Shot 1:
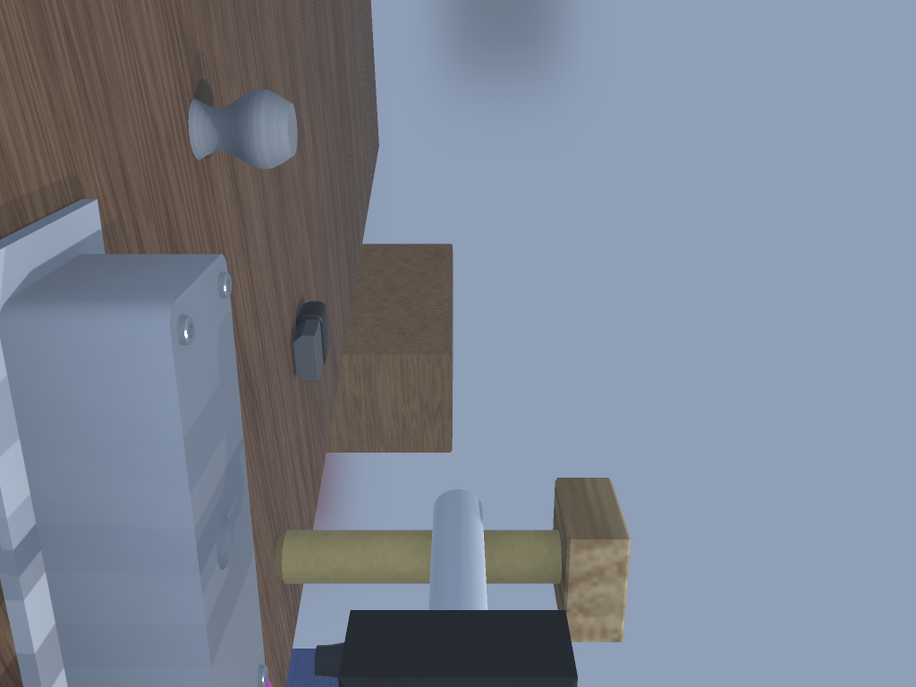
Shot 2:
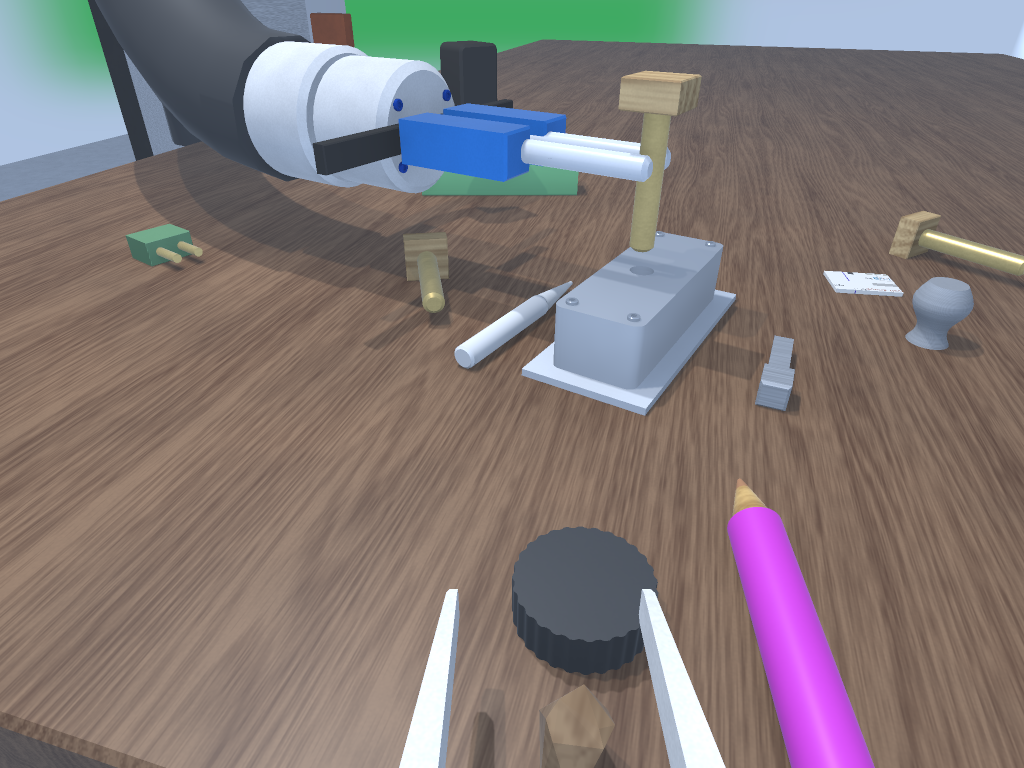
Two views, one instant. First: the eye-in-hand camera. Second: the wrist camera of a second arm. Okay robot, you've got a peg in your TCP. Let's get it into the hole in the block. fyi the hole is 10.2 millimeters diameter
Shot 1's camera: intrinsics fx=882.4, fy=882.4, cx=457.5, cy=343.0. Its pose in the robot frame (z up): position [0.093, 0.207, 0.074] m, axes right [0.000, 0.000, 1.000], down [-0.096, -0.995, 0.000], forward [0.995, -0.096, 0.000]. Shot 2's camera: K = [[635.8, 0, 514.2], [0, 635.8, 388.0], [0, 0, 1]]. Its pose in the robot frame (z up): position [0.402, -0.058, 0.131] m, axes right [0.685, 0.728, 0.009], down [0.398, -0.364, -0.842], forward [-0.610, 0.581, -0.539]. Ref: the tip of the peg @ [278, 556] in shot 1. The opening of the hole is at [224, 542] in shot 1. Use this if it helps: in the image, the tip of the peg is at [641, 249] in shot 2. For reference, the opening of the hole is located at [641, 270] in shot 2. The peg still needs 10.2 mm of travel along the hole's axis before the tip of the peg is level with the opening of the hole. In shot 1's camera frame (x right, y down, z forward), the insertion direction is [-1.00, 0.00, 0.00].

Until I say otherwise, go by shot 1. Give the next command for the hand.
Move the peg 2.7 mm up in the image and 1.4 mm closer to the camera. Then guide it straight in.
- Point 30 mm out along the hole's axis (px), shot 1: [382, 542]
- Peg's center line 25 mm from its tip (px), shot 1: [410, 556]
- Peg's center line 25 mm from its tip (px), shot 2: [648, 187]
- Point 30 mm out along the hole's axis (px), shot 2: [650, 199]
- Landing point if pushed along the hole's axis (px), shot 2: [638, 272]
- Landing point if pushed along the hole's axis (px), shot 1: [225, 556]
